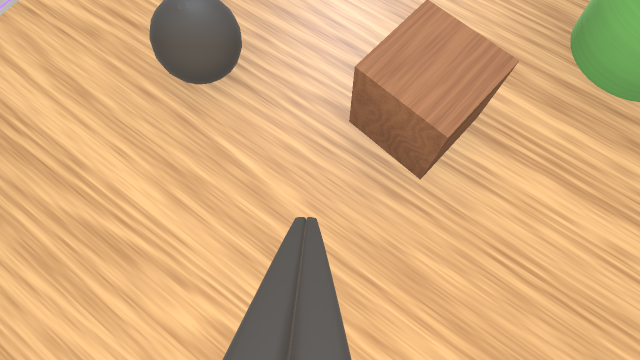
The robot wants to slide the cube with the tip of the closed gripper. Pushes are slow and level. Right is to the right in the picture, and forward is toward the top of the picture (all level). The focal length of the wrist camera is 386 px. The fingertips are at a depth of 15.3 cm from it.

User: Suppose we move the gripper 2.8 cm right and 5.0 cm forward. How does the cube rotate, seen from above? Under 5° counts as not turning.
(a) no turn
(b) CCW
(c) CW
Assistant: c

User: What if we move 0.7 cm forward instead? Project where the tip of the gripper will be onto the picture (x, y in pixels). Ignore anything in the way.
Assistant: (306, 205)

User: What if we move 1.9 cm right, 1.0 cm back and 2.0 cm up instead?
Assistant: (358, 234)

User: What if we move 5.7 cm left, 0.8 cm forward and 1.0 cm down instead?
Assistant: (174, 209)

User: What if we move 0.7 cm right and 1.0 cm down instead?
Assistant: (323, 226)
